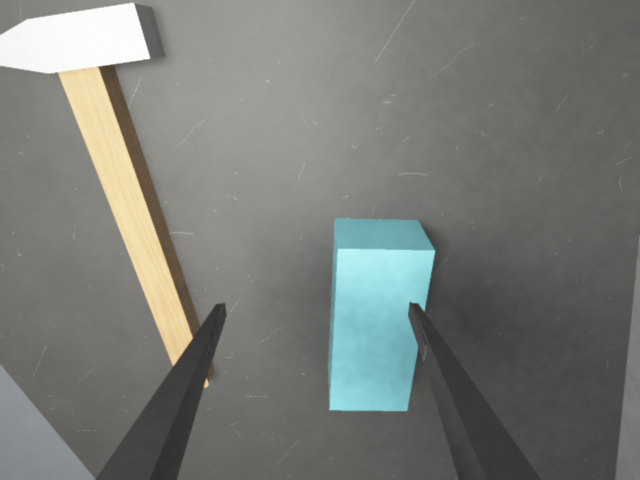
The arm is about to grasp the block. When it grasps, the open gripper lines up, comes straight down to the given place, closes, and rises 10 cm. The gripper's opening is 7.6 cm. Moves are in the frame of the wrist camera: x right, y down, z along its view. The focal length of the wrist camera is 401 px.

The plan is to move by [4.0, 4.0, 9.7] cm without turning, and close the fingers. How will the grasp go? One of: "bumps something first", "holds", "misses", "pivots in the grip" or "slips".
misses

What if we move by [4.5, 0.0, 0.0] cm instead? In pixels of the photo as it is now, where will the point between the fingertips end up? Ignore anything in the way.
[425, 308]

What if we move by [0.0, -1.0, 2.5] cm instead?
[317, 278]

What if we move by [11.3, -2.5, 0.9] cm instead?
[574, 248]

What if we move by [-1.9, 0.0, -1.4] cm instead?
[268, 315]
